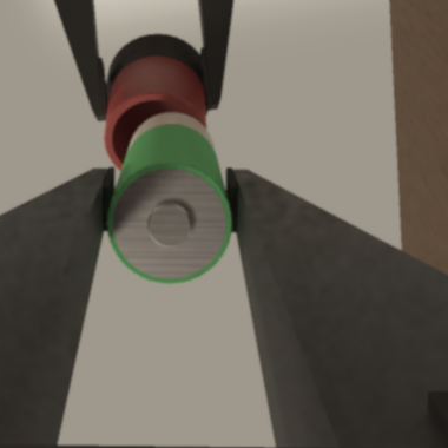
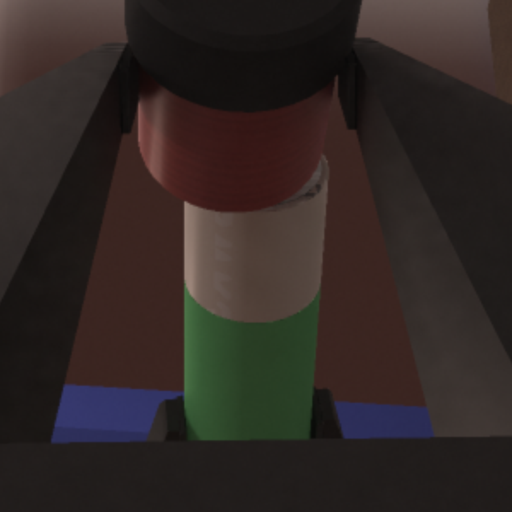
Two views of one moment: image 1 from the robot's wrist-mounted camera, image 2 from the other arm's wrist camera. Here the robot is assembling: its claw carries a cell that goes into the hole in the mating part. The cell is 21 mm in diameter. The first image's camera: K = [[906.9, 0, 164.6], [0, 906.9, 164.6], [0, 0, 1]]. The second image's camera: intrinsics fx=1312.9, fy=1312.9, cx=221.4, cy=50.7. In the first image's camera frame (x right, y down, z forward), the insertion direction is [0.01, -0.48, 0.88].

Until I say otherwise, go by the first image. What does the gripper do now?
Tilt the cell's tail end 19° away from the viewer, pivoting on its leading end. Move the cell 4.1 mm to the left. Then guide it straight in.
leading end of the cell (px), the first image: (171, 155)
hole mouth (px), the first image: (155, 139)
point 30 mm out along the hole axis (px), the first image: (152, 202)
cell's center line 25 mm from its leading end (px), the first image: (171, 174)
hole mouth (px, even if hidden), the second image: (230, 135)
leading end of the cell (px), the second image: (256, 164)
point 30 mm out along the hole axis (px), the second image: (221, 247)
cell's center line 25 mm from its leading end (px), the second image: (251, 294)
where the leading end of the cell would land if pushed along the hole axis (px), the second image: (259, 133)
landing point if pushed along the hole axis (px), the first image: (172, 140)

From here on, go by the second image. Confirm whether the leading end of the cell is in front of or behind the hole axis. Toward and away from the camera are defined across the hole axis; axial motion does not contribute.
behind

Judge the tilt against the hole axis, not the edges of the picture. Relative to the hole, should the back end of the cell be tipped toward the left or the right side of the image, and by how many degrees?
Toward the left side, 3 degrees
